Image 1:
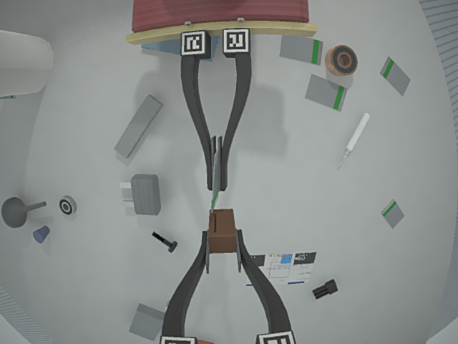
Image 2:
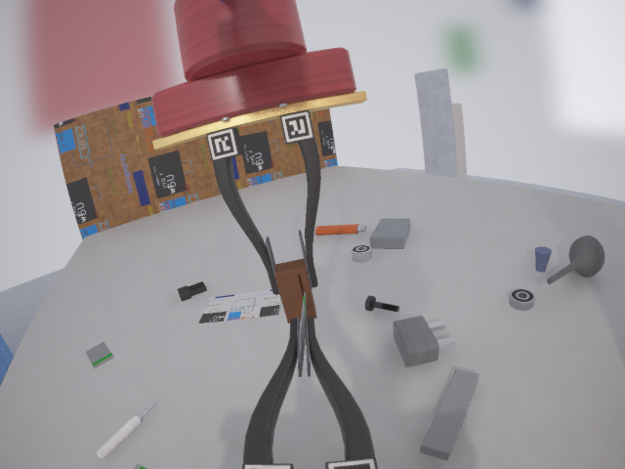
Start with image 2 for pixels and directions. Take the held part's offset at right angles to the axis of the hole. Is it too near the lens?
No
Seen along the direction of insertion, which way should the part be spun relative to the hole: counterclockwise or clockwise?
It should be spun counterclockwise.
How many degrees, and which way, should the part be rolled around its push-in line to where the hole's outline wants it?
10° counterclockwise.
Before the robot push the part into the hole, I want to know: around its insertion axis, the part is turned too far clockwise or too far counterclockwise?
Too far clockwise
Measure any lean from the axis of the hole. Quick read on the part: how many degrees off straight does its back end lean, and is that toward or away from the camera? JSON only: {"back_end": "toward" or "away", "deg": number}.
{"back_end": "away", "deg": 2}
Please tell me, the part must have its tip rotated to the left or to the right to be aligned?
To the left.
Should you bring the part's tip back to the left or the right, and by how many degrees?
The left, 5°
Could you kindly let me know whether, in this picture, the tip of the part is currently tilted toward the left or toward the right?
The tip is tilted toward the right.
